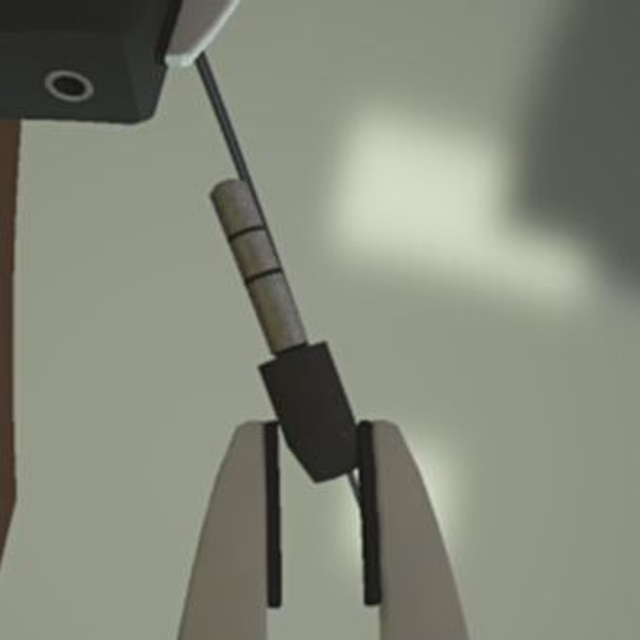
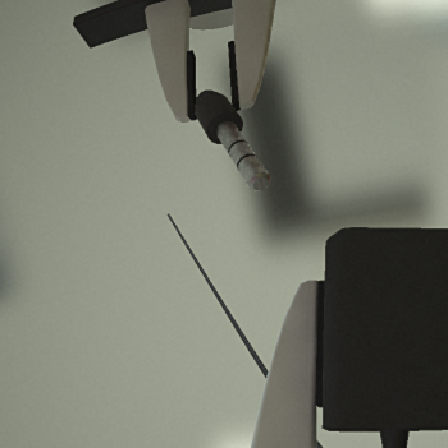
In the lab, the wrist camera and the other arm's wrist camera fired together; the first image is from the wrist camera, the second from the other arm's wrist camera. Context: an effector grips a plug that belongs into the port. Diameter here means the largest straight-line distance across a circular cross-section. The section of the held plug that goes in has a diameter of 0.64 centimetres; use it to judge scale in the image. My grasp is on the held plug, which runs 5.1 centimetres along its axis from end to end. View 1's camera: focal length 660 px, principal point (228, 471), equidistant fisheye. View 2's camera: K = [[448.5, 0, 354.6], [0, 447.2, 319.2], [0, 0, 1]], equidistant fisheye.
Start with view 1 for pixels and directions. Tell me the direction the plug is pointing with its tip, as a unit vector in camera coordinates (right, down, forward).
[-0.35, -0.93, -0.09]

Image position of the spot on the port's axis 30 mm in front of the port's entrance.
(23, 222)

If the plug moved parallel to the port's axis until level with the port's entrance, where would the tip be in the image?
(245, 91)

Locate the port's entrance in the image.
(68, 86)

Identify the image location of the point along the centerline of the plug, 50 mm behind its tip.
(334, 471)

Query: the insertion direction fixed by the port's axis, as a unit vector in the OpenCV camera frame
[0.17, -0.98, 0.10]

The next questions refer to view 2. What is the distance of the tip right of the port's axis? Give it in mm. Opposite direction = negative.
-33.2

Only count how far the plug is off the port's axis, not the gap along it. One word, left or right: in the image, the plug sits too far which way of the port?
left

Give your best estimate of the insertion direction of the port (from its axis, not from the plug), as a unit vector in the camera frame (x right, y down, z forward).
[0.00, 0.96, -0.27]

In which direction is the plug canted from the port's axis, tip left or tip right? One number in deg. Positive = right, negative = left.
29

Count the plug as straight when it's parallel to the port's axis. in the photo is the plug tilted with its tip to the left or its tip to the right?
right

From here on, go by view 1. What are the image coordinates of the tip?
(225, 184)

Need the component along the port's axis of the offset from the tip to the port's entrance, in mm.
20.2 mm

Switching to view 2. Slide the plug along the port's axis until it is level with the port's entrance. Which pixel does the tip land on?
(254, 254)

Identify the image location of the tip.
(261, 184)

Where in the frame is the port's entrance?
(390, 257)

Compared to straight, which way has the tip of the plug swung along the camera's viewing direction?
Toward the camera

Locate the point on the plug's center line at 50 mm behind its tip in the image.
(207, 100)

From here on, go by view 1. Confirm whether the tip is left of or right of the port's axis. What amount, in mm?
Right, 31.1 mm

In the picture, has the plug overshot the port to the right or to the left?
It has overshot to the right.
